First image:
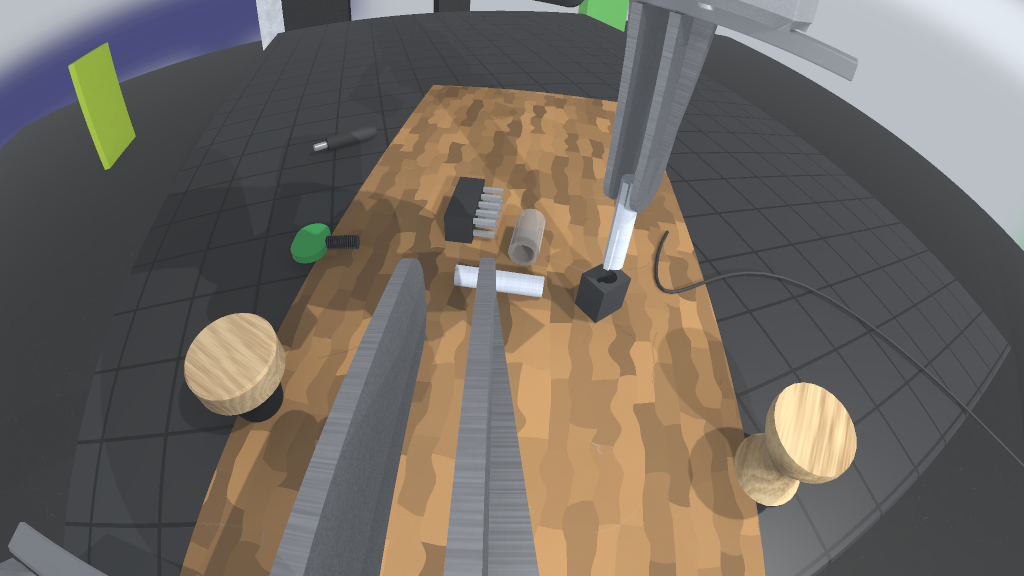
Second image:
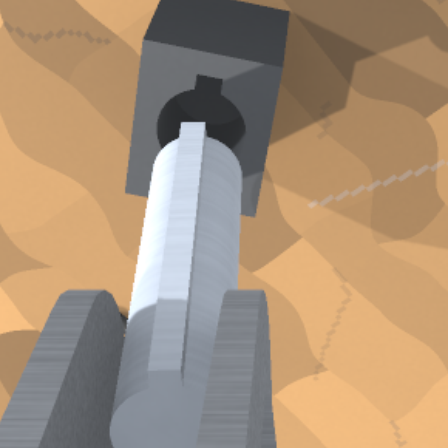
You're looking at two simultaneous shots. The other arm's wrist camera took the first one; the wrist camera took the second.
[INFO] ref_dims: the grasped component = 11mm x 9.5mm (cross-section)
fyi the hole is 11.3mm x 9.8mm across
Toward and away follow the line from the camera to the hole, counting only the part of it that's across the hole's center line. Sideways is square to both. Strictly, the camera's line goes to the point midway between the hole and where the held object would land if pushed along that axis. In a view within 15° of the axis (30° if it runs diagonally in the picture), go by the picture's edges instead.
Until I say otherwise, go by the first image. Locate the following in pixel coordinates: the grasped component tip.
[612, 263]
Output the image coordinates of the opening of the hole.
[606, 275]
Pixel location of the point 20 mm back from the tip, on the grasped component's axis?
[622, 226]
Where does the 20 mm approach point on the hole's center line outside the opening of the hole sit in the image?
[616, 242]
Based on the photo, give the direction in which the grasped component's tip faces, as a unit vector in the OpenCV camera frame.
[-0.07, 0.76, 0.65]
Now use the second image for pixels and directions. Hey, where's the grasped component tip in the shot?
[197, 176]
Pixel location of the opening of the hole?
[201, 132]
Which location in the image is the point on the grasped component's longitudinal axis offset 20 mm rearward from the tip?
[187, 277]
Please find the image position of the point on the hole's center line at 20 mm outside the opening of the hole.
[180, 212]
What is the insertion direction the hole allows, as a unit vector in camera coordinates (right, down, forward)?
[0.00, -0.55, 0.83]
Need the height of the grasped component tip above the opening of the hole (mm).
6.1
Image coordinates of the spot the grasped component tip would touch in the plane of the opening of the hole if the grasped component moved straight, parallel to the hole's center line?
[203, 153]
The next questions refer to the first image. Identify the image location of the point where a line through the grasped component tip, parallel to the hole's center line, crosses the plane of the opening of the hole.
[609, 273]
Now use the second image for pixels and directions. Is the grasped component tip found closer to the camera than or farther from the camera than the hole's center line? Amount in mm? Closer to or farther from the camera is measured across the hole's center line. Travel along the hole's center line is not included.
2.4 mm farther
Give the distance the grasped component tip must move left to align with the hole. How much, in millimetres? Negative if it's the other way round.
0.7
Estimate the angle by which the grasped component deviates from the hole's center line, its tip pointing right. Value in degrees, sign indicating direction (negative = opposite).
-4
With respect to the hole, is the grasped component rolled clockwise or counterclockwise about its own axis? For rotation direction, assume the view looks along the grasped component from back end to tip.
Counterclockwise
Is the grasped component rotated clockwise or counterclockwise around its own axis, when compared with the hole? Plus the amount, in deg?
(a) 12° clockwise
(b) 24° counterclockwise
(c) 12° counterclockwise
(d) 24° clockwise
c
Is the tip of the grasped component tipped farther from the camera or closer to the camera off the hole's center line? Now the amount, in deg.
3° closer
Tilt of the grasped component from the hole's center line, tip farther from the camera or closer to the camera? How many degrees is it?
3° closer
